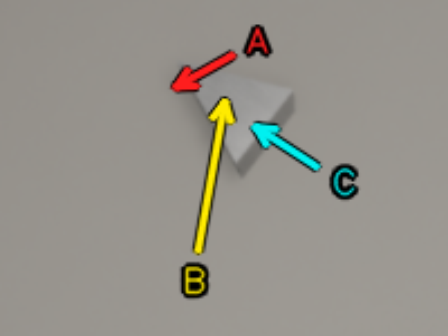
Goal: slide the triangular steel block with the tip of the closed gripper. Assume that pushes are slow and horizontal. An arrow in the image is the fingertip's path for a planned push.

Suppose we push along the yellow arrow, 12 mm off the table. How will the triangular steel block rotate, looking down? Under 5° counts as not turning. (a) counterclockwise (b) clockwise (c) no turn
b
